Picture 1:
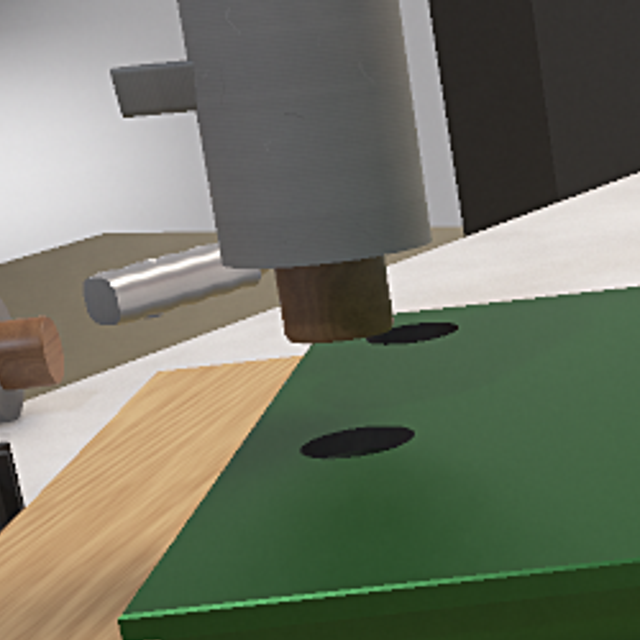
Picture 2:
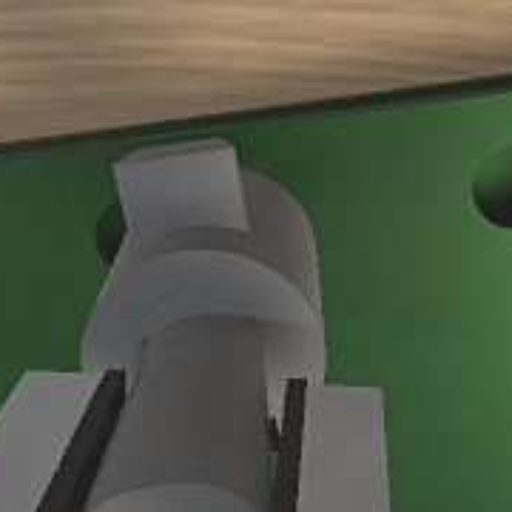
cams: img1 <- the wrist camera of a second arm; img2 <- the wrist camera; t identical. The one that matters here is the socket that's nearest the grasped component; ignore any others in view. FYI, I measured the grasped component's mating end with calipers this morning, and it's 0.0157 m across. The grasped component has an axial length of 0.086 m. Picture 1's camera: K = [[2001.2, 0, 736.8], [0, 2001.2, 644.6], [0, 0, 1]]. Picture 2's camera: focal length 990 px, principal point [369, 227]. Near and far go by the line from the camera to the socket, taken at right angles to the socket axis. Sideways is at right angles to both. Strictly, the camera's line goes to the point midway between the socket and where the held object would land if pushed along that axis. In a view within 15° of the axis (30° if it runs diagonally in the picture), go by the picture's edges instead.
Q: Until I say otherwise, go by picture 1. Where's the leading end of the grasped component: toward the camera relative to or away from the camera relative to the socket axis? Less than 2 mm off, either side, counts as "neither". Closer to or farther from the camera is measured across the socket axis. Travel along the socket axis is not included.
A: Away
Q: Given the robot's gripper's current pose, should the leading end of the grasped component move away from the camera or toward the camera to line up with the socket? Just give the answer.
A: Toward
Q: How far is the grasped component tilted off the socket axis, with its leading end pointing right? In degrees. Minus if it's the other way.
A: -1
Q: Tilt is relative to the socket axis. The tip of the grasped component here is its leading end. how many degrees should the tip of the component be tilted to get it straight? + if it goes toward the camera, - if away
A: -3°
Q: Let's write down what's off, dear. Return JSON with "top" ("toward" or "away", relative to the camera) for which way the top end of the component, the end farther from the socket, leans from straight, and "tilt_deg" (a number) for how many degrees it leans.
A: {"top": "away", "tilt_deg": 3}
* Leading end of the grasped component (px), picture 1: [340, 333]
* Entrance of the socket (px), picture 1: [357, 441]
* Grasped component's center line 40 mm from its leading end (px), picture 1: [296, 47]
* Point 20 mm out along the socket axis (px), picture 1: [332, 299]
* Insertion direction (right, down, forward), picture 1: [0.10, 0.92, 0.37]
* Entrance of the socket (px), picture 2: [138, 238]
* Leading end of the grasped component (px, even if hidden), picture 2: [225, 231]
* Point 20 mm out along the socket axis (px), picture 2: [114, 279]
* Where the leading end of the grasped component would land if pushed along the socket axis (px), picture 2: [233, 210]
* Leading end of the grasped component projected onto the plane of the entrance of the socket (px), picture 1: [354, 411]
